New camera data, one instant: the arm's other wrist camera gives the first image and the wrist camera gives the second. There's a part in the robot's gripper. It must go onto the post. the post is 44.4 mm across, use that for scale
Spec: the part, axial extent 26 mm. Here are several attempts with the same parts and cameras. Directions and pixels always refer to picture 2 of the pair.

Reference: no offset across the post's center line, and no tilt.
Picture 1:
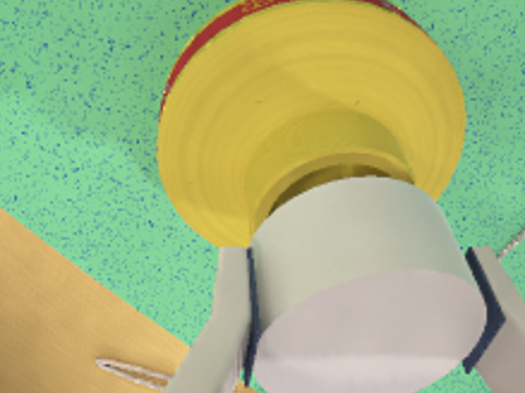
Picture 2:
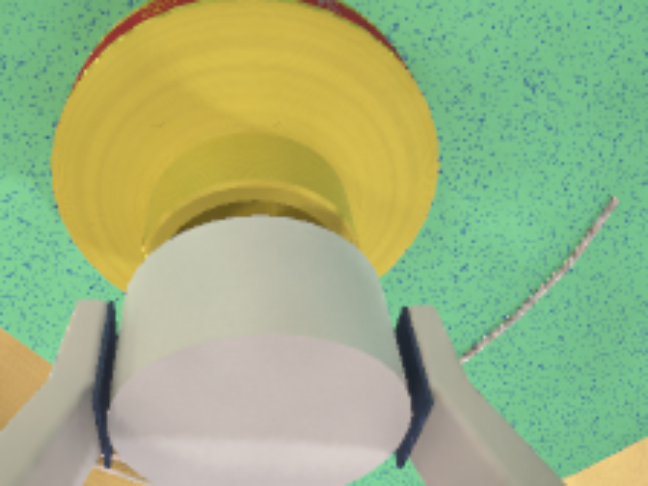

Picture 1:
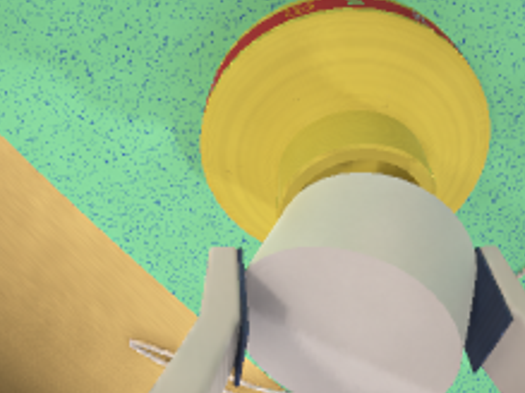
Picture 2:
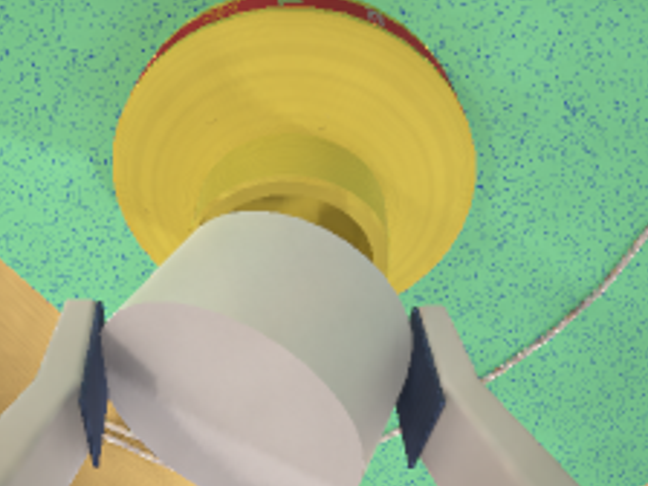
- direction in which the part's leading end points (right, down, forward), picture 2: [0.48, -0.51, 0.71]
